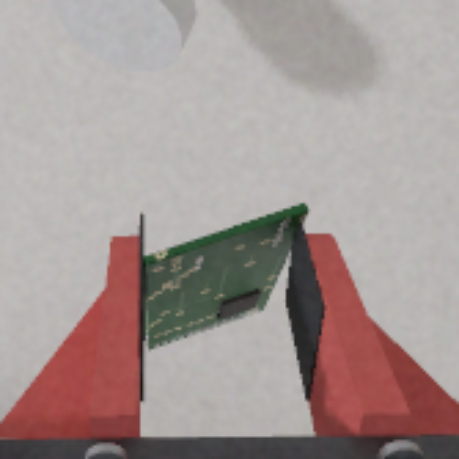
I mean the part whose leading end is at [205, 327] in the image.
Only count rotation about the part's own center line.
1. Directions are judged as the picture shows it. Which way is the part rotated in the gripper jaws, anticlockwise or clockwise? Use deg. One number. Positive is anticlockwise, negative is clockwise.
+19
